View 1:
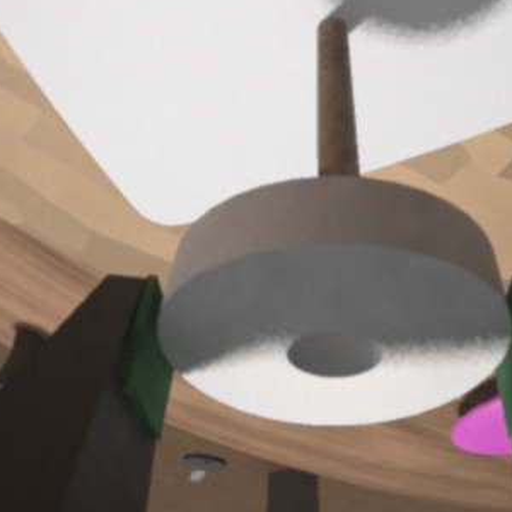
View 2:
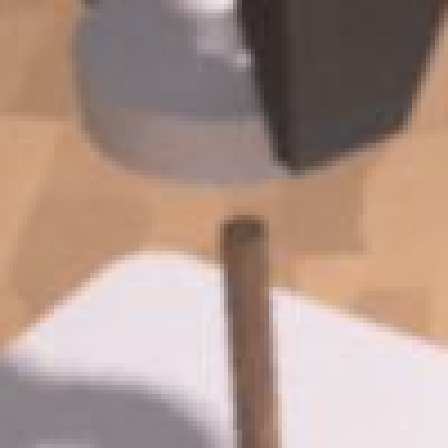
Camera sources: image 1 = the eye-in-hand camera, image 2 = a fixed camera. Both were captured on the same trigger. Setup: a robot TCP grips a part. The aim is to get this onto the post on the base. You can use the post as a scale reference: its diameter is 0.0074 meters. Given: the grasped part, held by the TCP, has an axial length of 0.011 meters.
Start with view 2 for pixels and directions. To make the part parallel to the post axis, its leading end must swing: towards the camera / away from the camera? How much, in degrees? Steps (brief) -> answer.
Leading end at [238, 97]
10 mm back along its center line: [232, 37]
If it were straight, that would be at [233, 36]
The difference has a component of 1.3 px towards the camera
At about 3.41 px/mm, that's 1.3 / 3.41 = 0.4 mm
Its tail end leans asin(0.4 / 10) = 2° that way, so its leading end points away from the camera
=> 2° towards

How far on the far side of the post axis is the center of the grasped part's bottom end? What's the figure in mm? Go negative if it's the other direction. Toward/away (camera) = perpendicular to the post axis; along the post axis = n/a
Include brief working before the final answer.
View 2: leading end at [238, 97], post at [243, 228]
View 1: leading end at [334, 290], post at [338, 178]
Let g be the gap along the axis, d the offset away from view 2's camera, and s the offset to the right in view 2
s ≈ 0.7 mm
In view 2 it looks 18.8 mm out along the axis: 0.84 g + 0.55 d = 18.8
In view 1 it looks -1.2 mm across the axis (right is positive): 0.85 d - 0.53 s = -1.2
Solving: g = 23.0 mm, d = -1.0 mm
=> -1.0

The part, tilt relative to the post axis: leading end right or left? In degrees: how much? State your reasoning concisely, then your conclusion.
Leading end at [238, 97]
10 mm back along its center line: [232, 37]
If it were straight, that would be at [233, 36]
The difference has a component of 1.3 px left
At about 7.08 px/mm, that's 1.3 / 7.08 = 0.2 mm
Its tail end leans asin(0.2 / 10) = 1° that way, so its leading end points right
=> 1° right
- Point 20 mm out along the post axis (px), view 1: [343, 273]
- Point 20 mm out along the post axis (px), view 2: [234, 113]
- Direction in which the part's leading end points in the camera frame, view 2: [0.07, 0.82, 0.57]
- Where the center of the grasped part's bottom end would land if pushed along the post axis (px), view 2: [247, 231]
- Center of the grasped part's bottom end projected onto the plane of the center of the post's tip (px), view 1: [331, 179]

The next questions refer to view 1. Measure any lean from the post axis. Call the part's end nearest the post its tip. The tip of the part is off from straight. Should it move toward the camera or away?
toward

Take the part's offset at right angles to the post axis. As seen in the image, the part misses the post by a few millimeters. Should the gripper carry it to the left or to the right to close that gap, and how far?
To the right, 1.2 mm

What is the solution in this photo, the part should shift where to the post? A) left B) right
B
